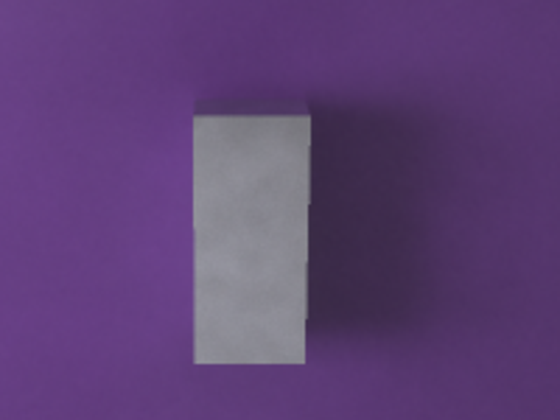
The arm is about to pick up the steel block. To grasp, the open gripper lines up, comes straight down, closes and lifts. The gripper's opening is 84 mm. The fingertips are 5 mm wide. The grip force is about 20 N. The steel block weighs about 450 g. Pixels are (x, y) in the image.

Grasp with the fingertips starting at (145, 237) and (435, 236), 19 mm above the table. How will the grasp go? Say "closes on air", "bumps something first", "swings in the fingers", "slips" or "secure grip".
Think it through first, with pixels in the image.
Way in: clear.
The fingers overlap it by 4 mm from their tips.
Width at the pads: 32 mm
Once gripped, the pads press on it head-on.
Weight: about 450 g
Center of mass: (249, 230), 1 mm horizontally from the middle of where it's gripped
The pads can hold that.
Answer: secure grip
